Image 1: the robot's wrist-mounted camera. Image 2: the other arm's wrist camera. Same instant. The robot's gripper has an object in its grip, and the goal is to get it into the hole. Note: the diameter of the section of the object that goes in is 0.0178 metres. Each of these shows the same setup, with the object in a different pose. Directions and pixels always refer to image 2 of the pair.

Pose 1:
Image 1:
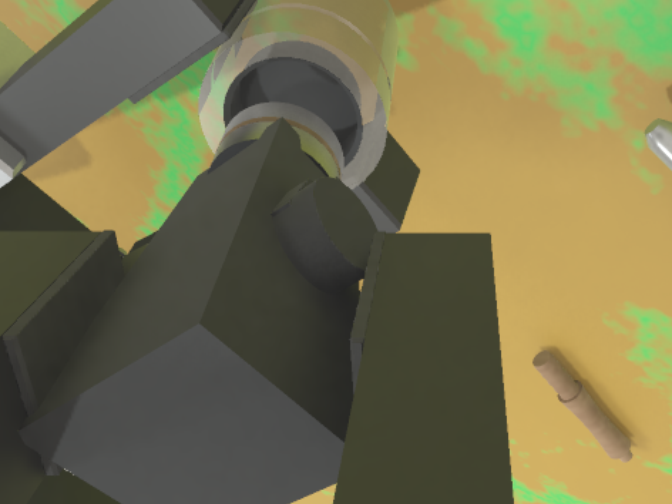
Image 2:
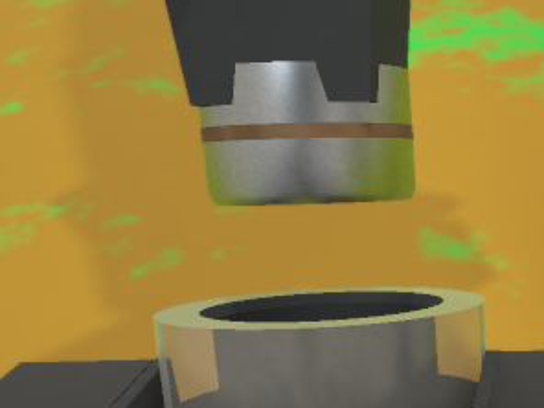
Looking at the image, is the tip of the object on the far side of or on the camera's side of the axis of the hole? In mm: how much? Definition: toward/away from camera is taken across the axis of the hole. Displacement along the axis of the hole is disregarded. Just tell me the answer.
0 mm
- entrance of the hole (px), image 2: (324, 305)
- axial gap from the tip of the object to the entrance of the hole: 9 mm

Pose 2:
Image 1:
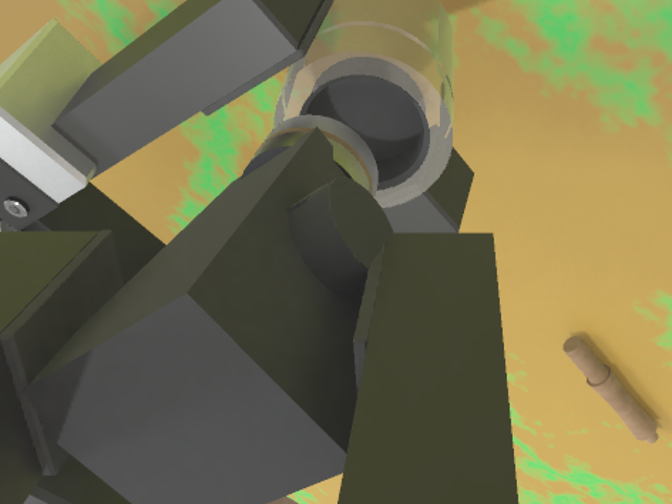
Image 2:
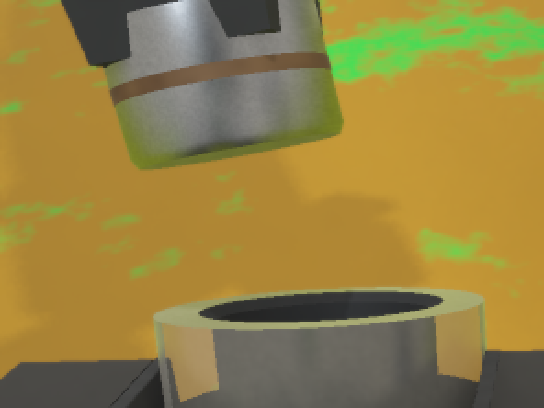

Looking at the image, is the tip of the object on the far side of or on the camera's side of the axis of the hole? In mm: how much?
camera's side, 1 mm
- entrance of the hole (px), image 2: (324, 305)
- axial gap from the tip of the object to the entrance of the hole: 14 mm

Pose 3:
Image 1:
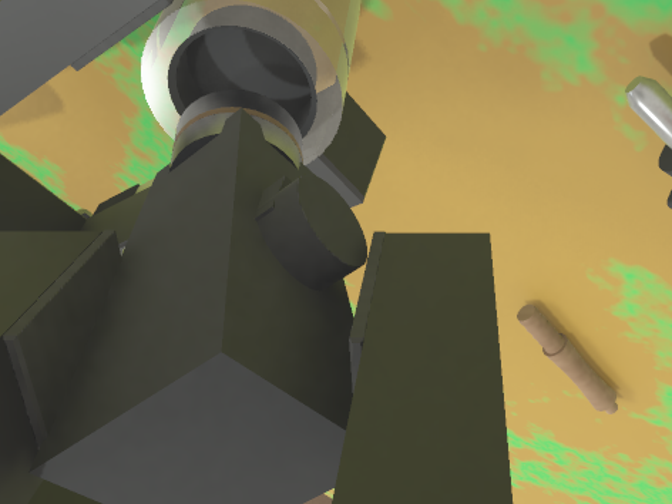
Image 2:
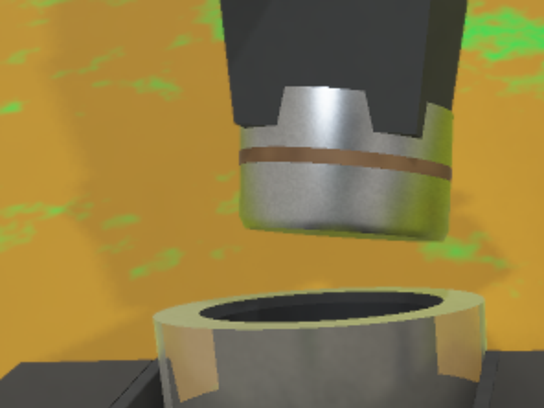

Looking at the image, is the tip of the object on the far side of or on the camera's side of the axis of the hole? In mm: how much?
camera's side, 3 mm
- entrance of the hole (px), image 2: (324, 305)
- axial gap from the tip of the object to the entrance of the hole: 6 mm

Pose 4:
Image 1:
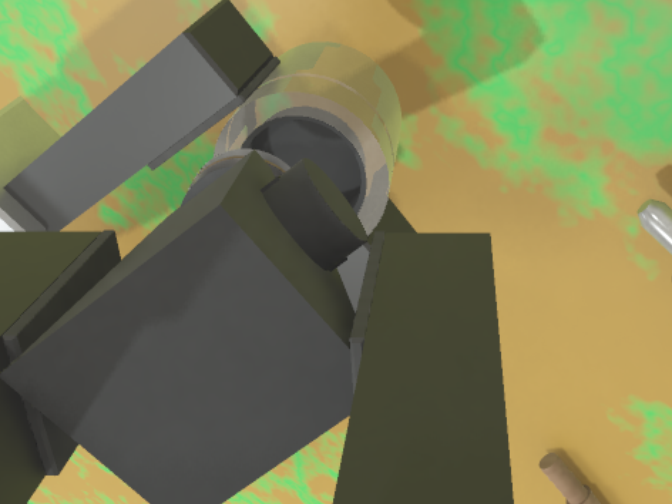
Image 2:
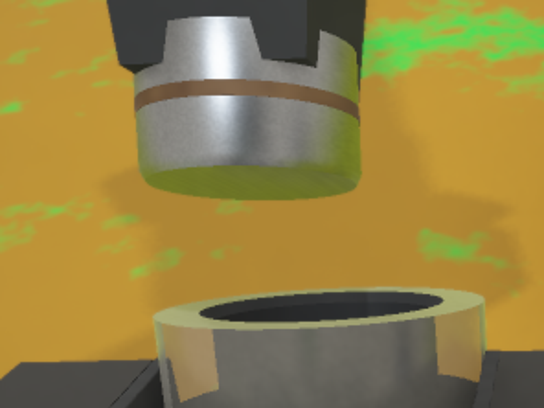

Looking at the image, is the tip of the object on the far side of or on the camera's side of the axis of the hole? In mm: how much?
camera's side, 4 mm
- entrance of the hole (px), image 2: (324, 305)
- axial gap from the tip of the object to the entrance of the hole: 11 mm
